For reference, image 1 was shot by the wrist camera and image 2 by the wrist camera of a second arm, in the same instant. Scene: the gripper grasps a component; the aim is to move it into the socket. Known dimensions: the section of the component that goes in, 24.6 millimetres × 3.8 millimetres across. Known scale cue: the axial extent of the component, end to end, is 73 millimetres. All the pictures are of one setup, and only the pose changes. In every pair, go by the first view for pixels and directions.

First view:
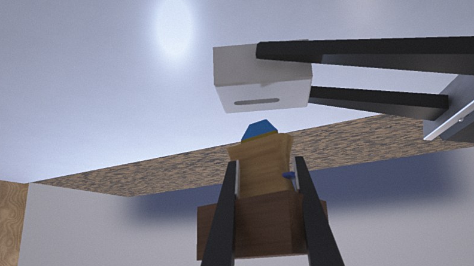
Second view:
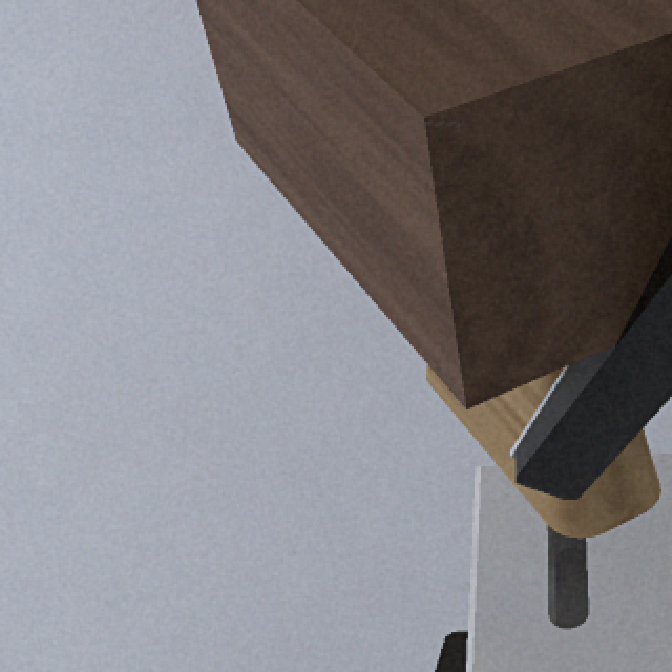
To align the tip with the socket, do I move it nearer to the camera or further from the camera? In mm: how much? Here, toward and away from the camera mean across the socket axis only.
2.3 mm nearer
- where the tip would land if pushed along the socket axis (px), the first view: [256, 103]

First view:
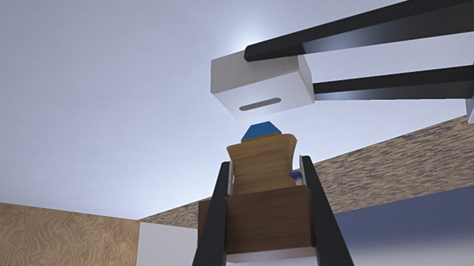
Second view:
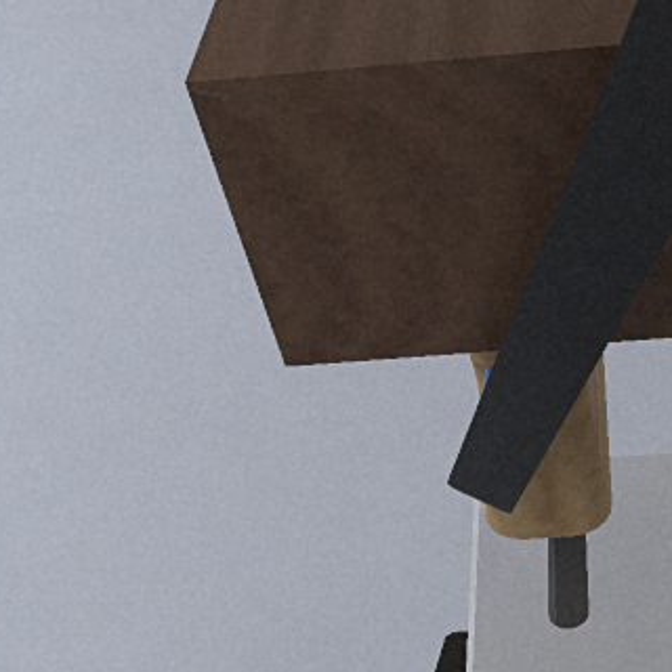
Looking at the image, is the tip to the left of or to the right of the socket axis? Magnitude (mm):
0.4 mm left
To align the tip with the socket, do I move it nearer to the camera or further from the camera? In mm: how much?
0.6 mm nearer
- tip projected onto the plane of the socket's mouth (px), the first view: [259, 105]

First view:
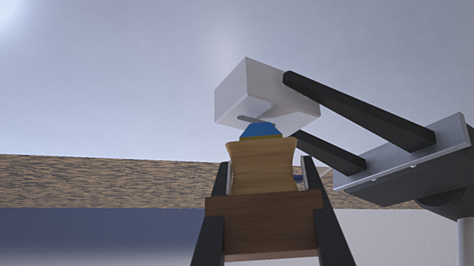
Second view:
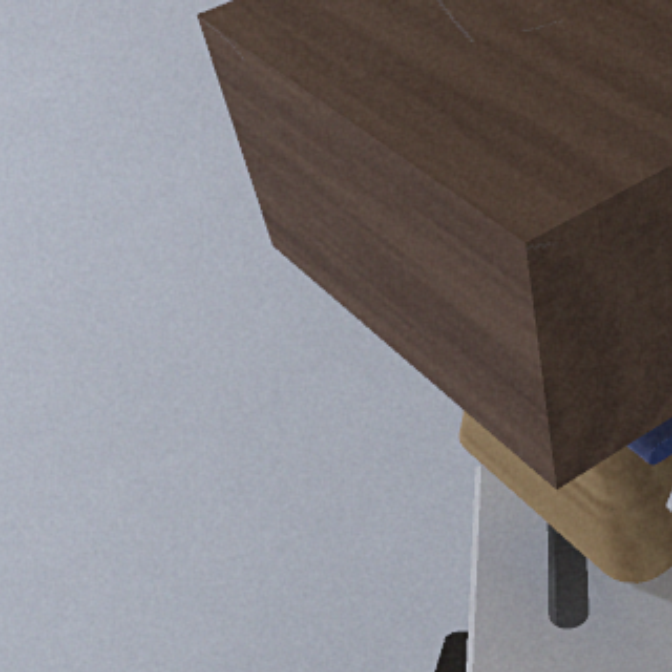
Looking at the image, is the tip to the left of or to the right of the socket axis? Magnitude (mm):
1.6 mm right
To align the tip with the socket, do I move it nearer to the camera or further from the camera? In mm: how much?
1.9 mm further
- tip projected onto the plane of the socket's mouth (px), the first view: [259, 119]

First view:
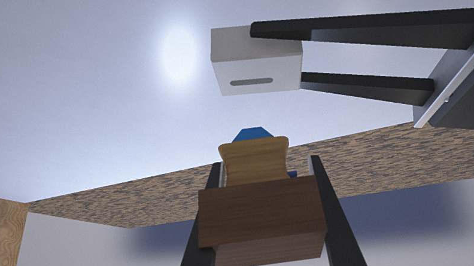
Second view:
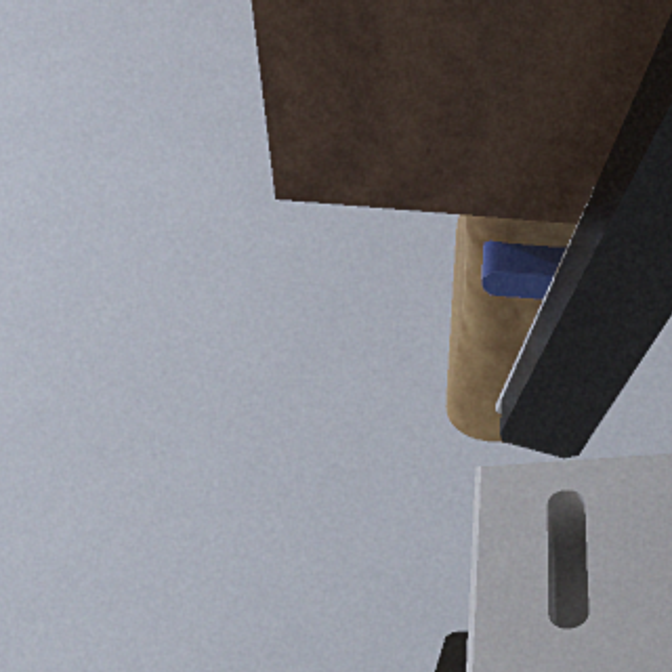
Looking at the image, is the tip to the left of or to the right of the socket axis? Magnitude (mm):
1.4 mm left
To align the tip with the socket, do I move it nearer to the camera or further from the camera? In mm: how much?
5.0 mm nearer
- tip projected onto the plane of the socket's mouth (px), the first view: [249, 86]

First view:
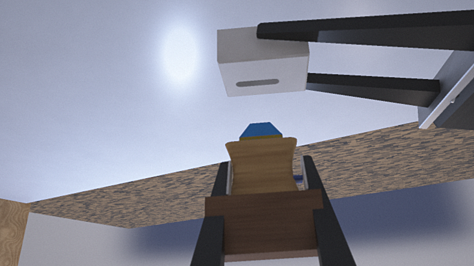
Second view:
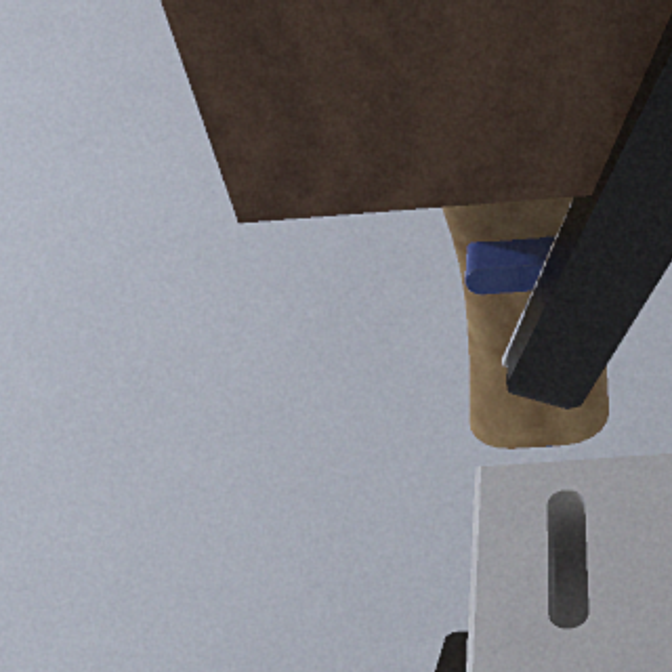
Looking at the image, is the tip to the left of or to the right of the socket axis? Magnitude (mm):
0.0 mm
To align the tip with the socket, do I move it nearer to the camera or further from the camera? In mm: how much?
0.0 mm
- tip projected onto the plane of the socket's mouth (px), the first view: [257, 82]

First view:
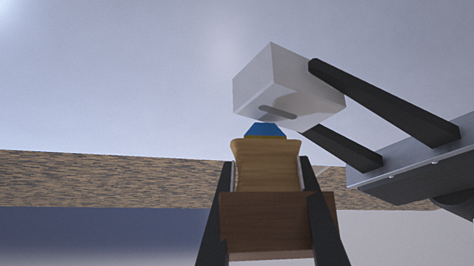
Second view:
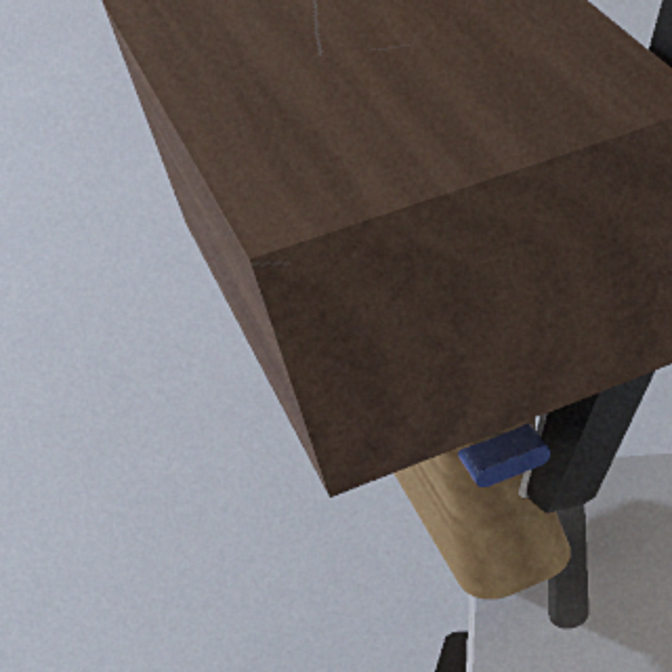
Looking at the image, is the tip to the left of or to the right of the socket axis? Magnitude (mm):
8.5 mm left
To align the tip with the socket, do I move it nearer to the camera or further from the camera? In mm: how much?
9.4 mm nearer
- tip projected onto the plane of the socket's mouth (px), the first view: [264, 121]
